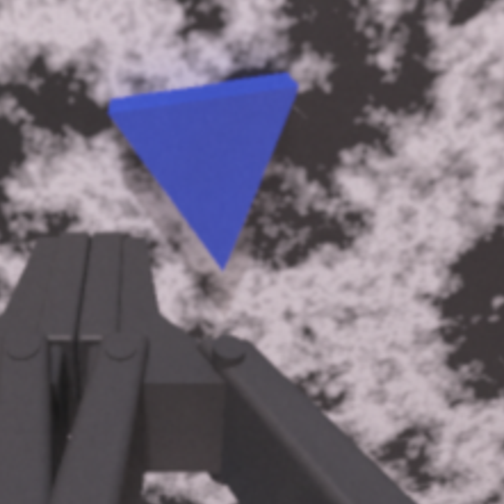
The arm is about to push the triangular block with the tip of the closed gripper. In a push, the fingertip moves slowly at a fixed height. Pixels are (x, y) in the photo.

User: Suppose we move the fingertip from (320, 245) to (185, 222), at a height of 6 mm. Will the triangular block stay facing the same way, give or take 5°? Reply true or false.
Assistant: false
